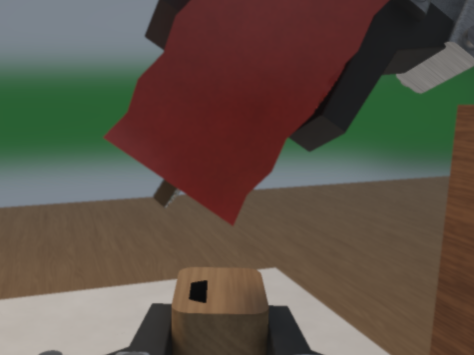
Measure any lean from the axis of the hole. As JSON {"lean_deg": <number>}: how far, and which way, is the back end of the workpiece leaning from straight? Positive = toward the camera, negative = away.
{"lean_deg": 4}

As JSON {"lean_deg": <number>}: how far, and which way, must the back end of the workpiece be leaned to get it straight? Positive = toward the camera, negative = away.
{"lean_deg": -4}

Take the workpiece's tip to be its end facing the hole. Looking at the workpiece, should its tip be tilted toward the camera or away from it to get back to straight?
toward

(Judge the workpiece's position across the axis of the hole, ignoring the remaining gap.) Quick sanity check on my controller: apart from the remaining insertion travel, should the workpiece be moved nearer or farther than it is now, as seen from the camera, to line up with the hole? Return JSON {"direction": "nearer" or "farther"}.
{"direction": "farther"}

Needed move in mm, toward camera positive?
-8.7 mm

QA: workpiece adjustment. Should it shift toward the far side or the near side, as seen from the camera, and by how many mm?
Far side, 8.7 mm

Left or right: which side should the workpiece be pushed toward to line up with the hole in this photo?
right

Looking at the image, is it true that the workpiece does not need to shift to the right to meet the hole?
No

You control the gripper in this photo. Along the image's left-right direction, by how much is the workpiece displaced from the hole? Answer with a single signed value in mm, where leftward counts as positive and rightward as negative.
+7.5 mm

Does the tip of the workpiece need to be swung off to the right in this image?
Yes.

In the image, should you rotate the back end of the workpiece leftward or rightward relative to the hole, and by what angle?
Leftward, 33°
